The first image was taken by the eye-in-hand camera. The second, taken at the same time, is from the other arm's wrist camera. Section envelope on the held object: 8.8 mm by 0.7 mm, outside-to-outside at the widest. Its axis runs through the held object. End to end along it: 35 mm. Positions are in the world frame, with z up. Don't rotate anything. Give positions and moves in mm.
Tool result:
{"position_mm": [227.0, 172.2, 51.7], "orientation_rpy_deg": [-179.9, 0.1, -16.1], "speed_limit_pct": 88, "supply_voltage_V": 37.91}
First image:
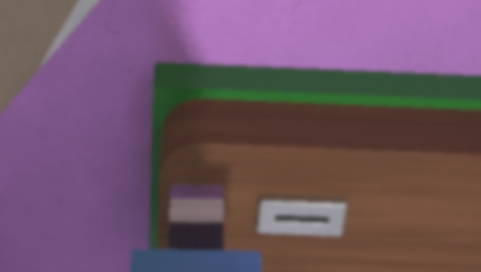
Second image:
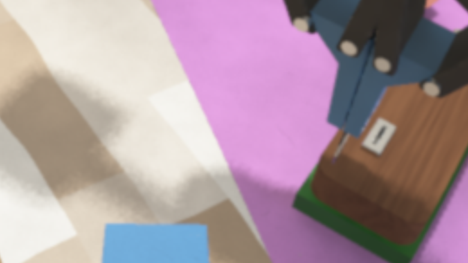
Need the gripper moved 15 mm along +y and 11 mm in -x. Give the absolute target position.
[216.0, 187.2, 51.7]

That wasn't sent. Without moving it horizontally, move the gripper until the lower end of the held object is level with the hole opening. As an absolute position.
[227.0, 172.2, 49.5]
